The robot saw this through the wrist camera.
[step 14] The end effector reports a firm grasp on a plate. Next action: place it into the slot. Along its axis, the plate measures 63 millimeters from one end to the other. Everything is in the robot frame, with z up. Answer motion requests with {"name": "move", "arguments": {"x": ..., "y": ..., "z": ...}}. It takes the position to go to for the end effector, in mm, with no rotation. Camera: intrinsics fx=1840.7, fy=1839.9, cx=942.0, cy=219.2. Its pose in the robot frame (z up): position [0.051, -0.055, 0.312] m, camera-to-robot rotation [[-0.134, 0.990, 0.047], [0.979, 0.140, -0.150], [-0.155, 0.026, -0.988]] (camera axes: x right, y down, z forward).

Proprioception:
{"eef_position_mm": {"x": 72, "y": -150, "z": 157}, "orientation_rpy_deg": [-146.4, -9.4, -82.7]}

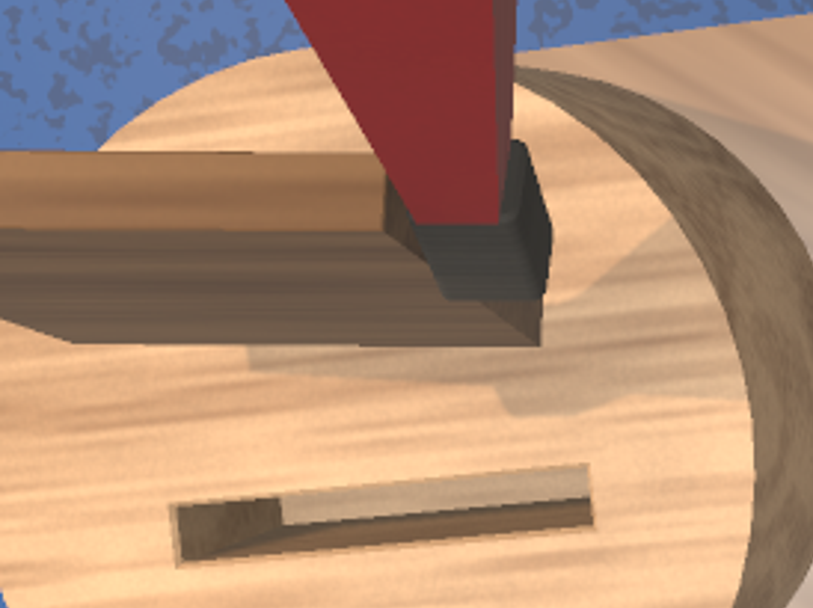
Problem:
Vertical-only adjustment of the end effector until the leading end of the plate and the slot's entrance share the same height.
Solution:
{"name": "move", "arguments": {"x": 72, "y": -150, "z": 145}}
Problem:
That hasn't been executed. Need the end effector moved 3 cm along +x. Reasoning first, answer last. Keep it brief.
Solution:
Now at {"x": 72, "y": -150, "z": 157}
Move by {"x": 30, "y": 0, "z": 0}
x: 72 + 30 = 102
y: -150 + 0 = -150
z: 157 + 0 = 157
=> {"name": "move", "arguments": {"x": 102, "y": -150, "z": 157}}
